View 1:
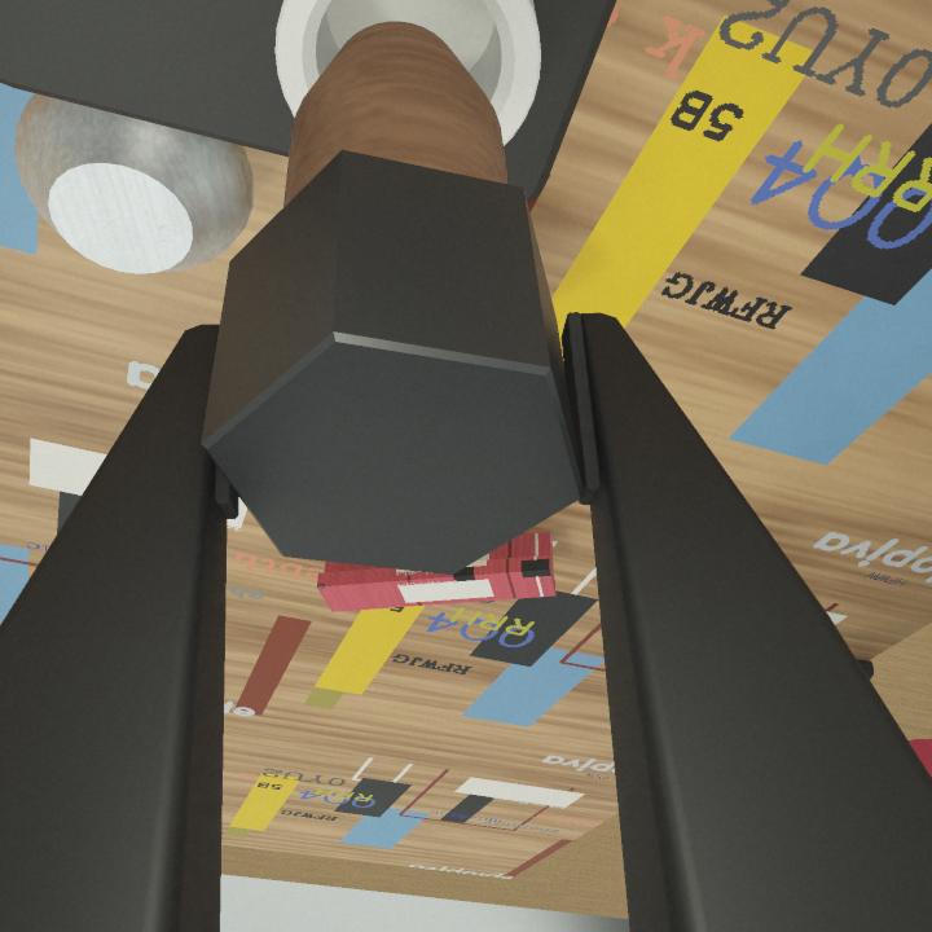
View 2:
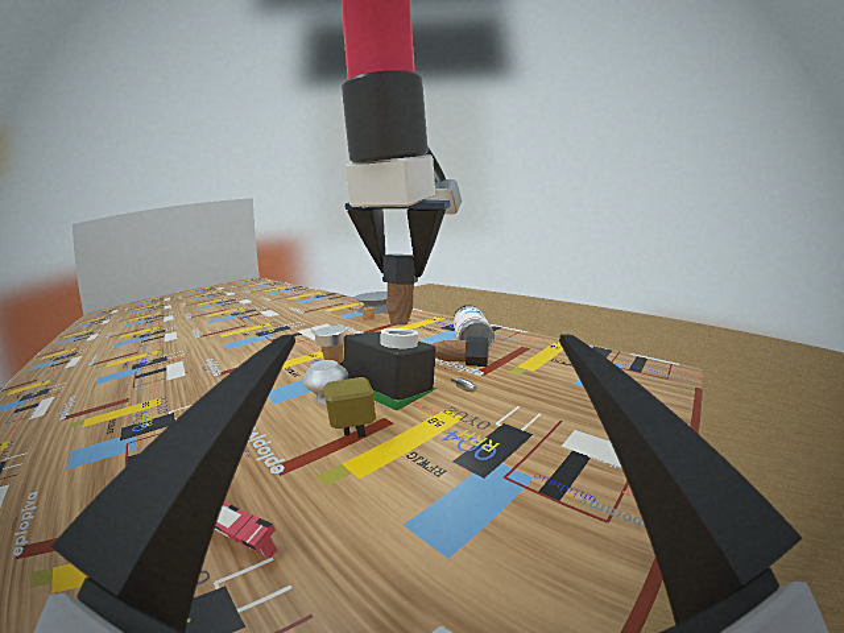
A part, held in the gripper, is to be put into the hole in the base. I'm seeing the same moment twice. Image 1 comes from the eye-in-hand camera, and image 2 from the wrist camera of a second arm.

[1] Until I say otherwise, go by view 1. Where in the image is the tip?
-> (396, 85)

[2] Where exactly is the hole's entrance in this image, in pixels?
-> (408, 65)

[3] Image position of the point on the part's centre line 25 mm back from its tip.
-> (398, 201)

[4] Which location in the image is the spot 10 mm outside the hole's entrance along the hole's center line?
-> (407, 98)

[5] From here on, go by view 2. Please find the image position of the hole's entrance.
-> (399, 331)

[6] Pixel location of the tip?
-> (399, 323)

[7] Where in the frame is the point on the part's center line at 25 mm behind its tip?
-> (400, 297)

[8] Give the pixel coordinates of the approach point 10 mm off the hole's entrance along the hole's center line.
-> (400, 321)

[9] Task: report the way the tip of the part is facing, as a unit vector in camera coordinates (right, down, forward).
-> [-0.05, 0.97, 0.23]

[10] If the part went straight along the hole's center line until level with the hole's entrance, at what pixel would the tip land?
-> (398, 331)

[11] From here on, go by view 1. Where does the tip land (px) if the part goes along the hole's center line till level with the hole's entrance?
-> (398, 59)

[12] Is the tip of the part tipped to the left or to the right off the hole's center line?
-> left

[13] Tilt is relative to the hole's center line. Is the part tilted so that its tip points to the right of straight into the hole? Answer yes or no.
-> no

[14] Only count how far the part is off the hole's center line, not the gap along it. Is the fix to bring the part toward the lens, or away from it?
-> Away from the lens, 1 mm.

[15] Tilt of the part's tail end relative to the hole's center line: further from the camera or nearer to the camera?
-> further
